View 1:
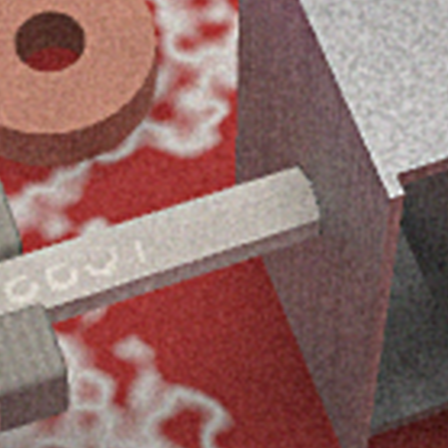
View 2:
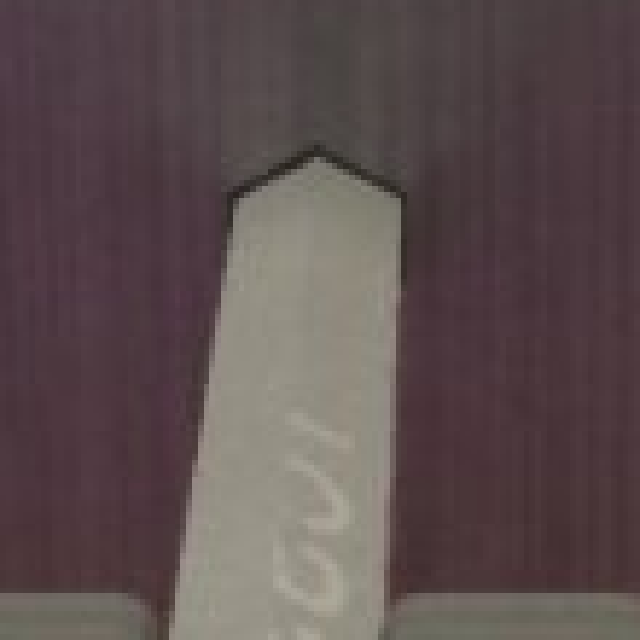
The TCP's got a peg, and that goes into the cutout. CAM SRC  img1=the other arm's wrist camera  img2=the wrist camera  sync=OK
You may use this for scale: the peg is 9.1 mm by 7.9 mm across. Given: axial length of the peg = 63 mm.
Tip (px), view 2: [319, 243]
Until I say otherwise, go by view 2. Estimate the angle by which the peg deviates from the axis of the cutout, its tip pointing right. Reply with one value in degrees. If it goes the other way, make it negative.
0
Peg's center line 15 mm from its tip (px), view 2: [303, 411]
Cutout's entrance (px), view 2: [317, 239]
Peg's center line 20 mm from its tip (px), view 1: [159, 249]
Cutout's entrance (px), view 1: [309, 199]
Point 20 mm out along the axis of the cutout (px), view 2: [295, 471]
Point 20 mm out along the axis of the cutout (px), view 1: [160, 248]
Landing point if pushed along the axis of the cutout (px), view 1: [309, 200]
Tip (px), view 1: [308, 200]
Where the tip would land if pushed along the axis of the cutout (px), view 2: [319, 241]
